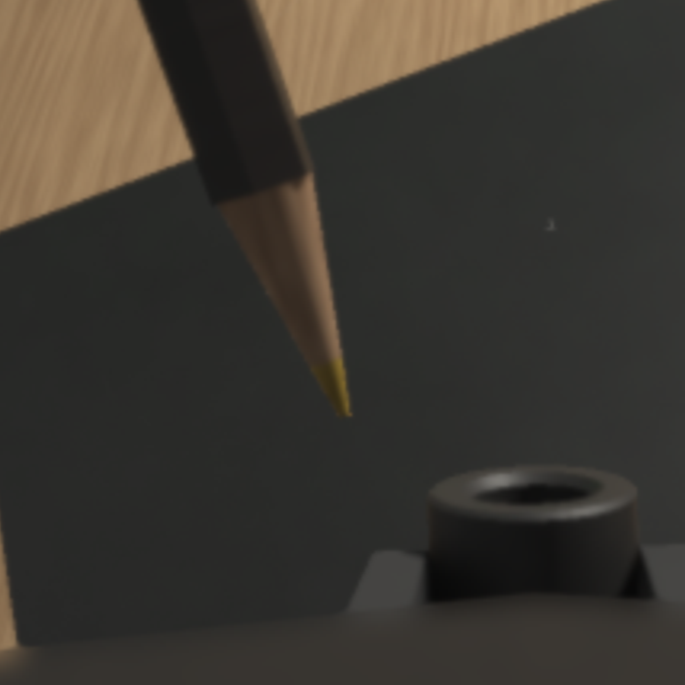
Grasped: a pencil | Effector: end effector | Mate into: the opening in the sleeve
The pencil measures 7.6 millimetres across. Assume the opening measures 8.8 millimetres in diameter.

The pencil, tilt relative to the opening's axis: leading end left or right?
Right
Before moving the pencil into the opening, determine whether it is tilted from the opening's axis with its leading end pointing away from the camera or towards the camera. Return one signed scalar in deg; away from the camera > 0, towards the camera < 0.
3
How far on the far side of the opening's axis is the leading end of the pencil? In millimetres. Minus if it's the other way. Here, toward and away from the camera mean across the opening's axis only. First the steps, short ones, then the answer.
Leading end at (344, 415), opening at (531, 487)
Gap along the axis ≈ 6.6 mm
Pushed straight in, it lands at (349, 509)
Its miss has a component of 14.7 px towards the camera
Scale that way ≈ 3.4 px/mm
Offset = 14.7 / 3.4 = 4.3 mm
Final answer: -4.3
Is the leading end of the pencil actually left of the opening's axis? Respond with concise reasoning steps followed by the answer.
Leading end at (344, 415), opening at (531, 487)
Gap along the axis ≈ 6.6 mm
Pushed straight in, it lands at (349, 509)
Its miss has a component of 183.3 px left
Scale that way ≈ 14.2 px/mm
Offset = 183.3 / 14.2 = 12.9 mm
Final answer: Yes
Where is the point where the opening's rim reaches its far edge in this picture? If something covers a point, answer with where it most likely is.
(528, 474)
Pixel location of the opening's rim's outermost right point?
(592, 485)
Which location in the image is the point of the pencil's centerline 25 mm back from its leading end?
(216, 54)
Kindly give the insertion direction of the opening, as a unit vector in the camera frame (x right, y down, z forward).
[0.03, 0.98, 0.21]
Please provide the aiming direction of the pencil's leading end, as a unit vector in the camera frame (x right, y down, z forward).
[0.30, 0.92, 0.26]
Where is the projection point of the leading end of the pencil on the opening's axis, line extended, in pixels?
(529, 397)
